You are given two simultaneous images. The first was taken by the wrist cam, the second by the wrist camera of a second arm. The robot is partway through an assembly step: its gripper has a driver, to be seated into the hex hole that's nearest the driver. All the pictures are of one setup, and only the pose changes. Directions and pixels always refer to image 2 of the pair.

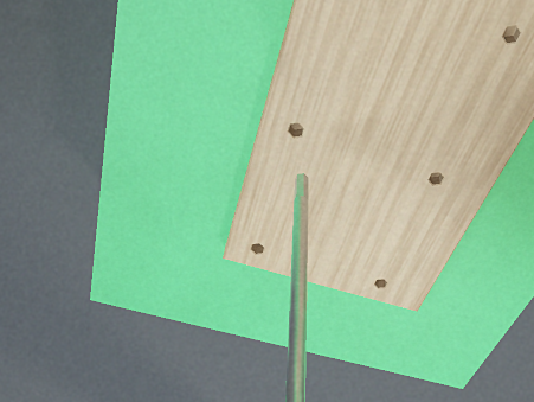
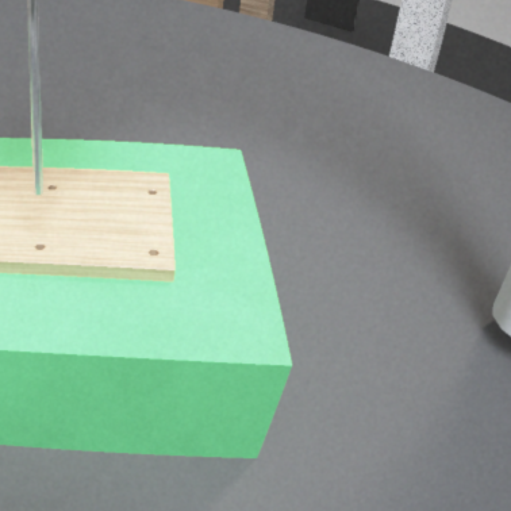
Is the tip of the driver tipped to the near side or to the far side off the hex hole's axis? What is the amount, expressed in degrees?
Near side, 2°
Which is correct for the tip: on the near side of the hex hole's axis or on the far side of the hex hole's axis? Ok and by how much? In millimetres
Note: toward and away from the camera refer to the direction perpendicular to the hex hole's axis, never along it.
Far side, 2.7 mm
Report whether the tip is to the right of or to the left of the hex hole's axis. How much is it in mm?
Right, 0.5 mm
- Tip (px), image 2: (38, 193)

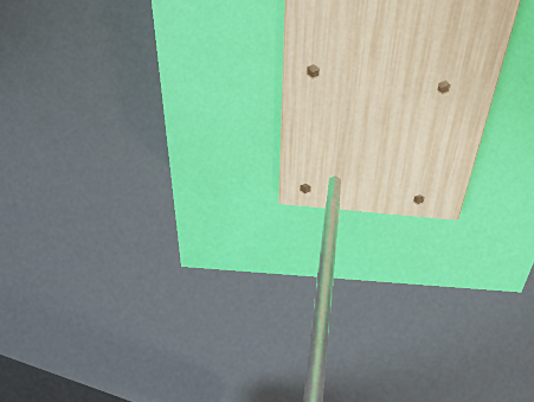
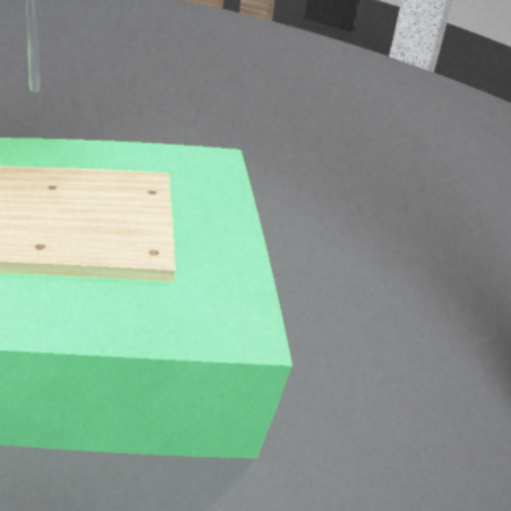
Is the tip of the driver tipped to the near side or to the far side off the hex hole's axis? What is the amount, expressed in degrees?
Far side, 3°
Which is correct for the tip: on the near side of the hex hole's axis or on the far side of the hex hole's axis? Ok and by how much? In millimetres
Far side, 6.6 mm
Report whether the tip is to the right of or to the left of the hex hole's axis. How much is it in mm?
Right, 0.6 mm
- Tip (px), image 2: (34, 90)

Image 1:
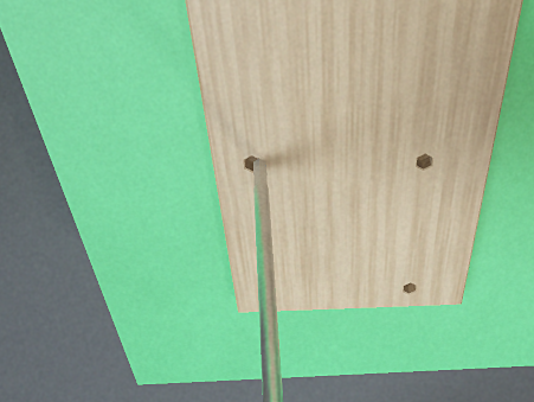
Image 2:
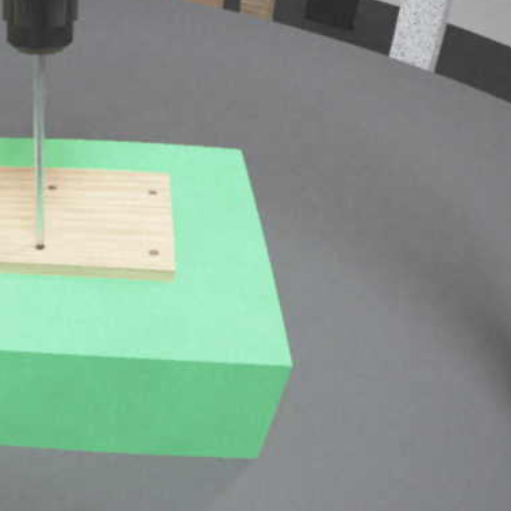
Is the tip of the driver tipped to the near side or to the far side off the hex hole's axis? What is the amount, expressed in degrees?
Near side, 3°
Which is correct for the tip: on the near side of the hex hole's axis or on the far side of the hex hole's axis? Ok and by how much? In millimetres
Far side, 1.7 mm
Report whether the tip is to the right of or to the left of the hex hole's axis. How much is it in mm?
Right, 0.2 mm
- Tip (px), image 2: (40, 243)
